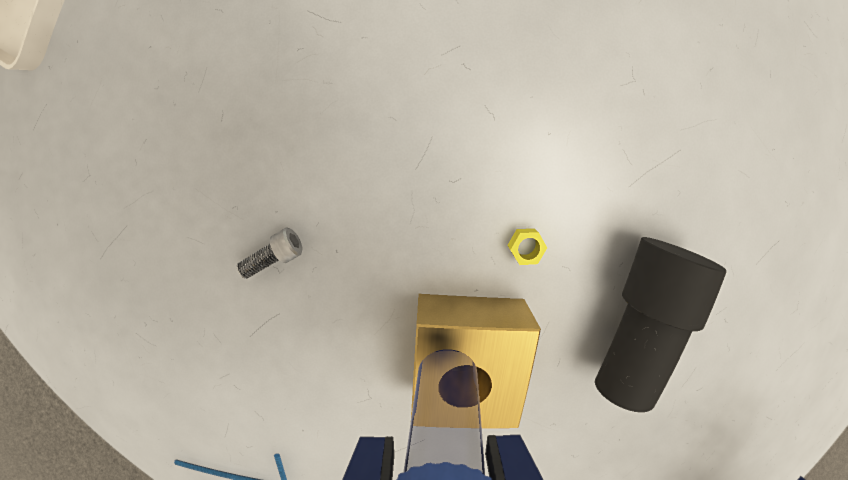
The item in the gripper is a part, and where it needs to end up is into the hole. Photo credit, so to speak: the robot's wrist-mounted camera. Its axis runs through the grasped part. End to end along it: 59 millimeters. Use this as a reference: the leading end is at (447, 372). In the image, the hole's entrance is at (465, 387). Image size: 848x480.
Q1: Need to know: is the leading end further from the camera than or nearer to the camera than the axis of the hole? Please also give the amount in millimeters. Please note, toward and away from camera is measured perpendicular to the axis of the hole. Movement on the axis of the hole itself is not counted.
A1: 15.6 mm nearer
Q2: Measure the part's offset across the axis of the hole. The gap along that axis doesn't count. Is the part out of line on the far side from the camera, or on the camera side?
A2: On the camera side, 15.6 mm.
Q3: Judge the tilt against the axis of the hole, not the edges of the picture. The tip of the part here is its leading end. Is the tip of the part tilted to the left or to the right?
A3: The tip is tilted to the right.
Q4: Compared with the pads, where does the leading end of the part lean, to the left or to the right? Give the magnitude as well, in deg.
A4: 3.9° right
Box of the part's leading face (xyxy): [421, 350, 474, 392]
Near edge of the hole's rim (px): (463, 365)
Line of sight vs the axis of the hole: 36.7°
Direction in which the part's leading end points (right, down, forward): [0.07, -0.27, 0.96]
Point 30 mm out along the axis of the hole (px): (472, 442)
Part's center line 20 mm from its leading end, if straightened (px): (450, 410)
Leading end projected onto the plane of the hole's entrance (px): (446, 354)
